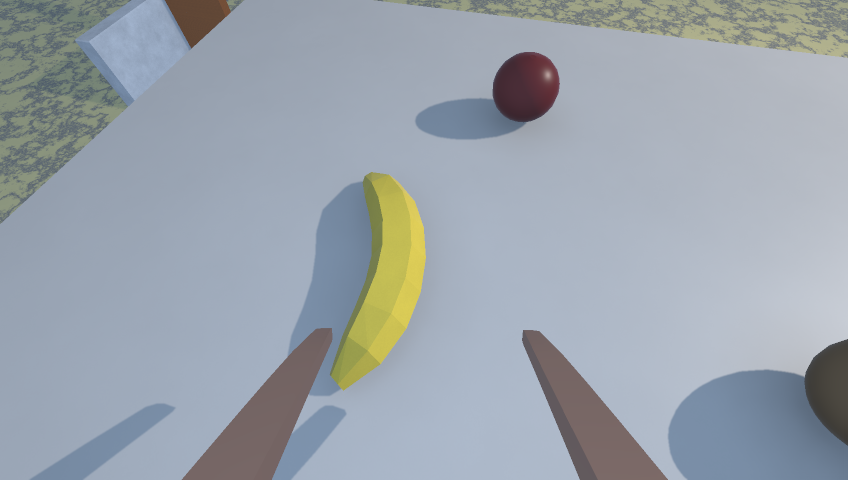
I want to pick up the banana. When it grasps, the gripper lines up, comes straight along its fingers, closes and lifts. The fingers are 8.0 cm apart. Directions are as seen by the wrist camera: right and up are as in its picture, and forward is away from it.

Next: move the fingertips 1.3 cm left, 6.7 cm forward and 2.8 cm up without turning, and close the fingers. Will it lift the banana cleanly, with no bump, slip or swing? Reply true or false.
true

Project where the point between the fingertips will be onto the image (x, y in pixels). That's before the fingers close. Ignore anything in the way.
(404, 259)

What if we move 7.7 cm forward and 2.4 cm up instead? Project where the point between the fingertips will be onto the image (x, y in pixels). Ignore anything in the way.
(426, 264)

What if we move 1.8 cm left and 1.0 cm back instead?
(382, 340)

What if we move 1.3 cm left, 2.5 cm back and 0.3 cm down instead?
(391, 360)

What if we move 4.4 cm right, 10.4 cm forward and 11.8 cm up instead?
(487, 129)
